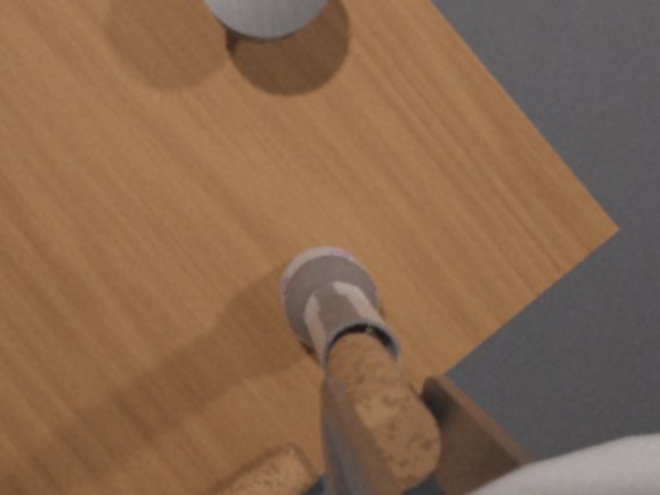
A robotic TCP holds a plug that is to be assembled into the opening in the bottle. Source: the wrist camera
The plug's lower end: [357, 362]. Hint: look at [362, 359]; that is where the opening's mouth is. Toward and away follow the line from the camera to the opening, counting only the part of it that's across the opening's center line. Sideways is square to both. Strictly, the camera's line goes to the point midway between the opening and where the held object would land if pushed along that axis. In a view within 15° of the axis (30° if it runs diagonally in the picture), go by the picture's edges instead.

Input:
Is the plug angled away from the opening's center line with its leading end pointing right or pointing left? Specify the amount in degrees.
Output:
right, 2°
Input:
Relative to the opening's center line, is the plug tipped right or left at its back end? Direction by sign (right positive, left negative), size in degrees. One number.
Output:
-2
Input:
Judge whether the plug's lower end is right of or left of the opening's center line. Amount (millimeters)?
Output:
left, 1.6 mm
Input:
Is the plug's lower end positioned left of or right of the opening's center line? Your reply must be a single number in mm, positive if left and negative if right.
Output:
+1.6
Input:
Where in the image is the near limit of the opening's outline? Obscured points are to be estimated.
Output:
[345, 327]
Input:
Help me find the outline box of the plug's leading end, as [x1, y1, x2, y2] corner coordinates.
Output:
[327, 333, 387, 392]
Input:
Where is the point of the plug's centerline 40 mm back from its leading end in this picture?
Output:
[386, 432]
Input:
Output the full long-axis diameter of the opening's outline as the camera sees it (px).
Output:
71 px
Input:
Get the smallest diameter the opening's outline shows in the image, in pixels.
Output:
71 px
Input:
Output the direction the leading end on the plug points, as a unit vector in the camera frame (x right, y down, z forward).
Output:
[0.03, -0.03, 1.00]
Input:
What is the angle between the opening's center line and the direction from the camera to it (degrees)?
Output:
22°
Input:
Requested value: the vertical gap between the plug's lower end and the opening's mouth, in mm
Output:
2.6 mm
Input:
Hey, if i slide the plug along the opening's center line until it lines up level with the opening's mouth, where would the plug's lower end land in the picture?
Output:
[355, 359]
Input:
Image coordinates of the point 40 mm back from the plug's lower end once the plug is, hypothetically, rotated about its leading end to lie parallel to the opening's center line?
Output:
[391, 427]
